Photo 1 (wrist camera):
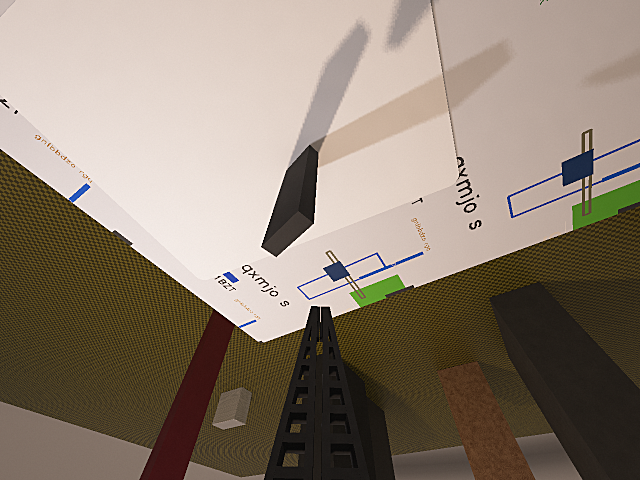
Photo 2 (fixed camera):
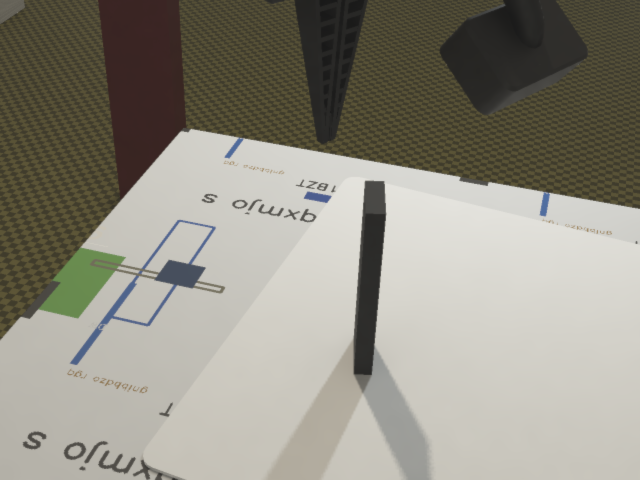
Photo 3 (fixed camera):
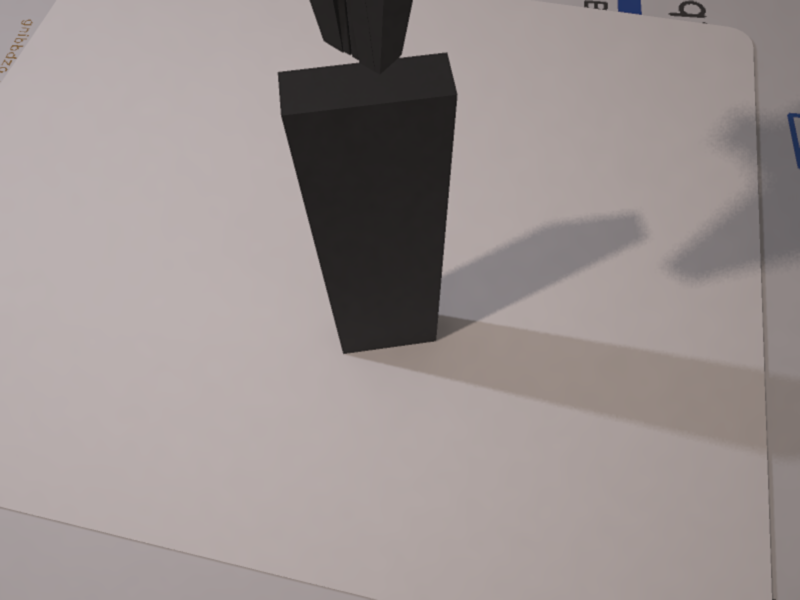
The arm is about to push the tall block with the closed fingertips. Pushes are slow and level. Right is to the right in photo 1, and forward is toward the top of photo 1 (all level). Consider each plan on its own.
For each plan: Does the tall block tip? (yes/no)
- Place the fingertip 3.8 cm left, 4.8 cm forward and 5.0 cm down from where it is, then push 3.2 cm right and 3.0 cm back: yes
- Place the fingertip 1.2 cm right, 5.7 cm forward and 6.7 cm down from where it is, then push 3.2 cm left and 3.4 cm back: yes
